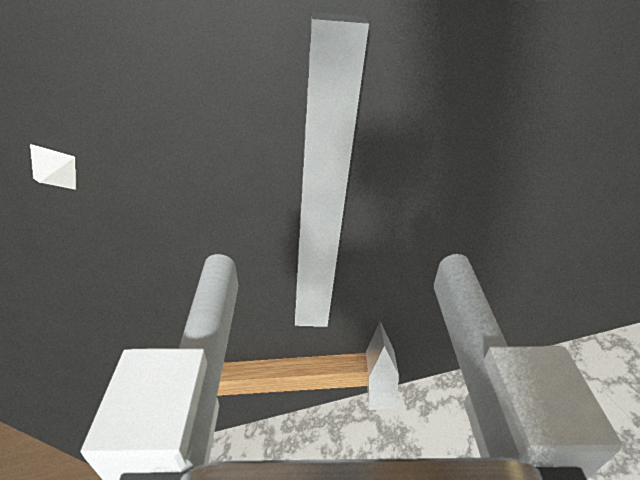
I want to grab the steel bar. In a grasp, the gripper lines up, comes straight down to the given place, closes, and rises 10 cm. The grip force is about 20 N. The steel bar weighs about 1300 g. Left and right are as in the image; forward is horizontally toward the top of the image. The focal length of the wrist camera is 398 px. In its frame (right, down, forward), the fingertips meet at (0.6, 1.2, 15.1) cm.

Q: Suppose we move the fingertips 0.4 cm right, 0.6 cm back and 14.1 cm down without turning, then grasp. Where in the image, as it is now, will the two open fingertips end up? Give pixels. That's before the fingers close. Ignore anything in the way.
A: (275, 129) and (388, 130)

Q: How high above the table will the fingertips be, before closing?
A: 1.1 cm

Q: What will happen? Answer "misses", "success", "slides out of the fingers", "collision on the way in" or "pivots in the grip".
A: pivots in the grip

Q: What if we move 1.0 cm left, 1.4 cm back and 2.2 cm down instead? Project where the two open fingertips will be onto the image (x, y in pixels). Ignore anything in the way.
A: (225, 260) and (395, 260)

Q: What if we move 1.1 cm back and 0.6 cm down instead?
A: (243, 279) and (426, 279)

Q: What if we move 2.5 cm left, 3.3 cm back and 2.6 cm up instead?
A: (173, 383) and (371, 381)

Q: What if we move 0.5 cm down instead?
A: (239, 263) and (432, 263)
